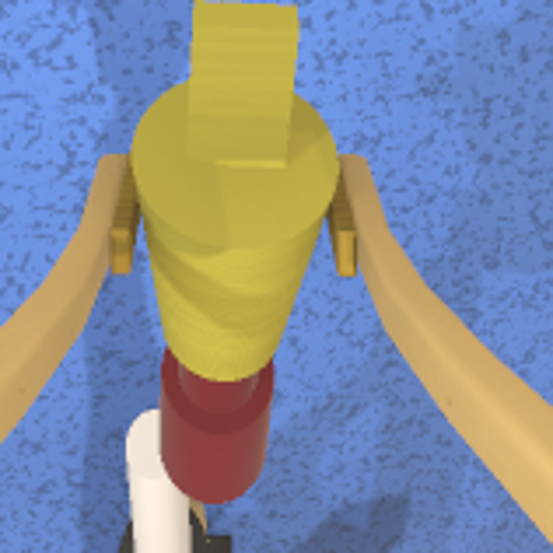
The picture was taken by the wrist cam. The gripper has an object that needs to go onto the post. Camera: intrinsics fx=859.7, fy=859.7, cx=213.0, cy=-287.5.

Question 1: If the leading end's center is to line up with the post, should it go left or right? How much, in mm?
left, 8.6 mm
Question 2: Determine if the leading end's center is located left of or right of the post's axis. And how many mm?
right, 8.6 mm
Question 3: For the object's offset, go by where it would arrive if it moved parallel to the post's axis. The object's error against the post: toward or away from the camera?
Toward
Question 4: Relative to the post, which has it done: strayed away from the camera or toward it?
toward
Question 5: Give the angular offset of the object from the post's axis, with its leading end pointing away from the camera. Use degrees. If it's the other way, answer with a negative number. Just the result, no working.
-1
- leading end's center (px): (212, 439)
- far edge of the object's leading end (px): (208, 380)
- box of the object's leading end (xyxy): [158, 380, 266, 505]
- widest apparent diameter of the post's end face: 71 px
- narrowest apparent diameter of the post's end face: 60 px
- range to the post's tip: 17.3 cm
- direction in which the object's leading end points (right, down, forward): [-0.05, 0.93, 0.37]
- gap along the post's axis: 2.8 mm
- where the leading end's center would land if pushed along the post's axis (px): (212, 450)
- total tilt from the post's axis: 4°
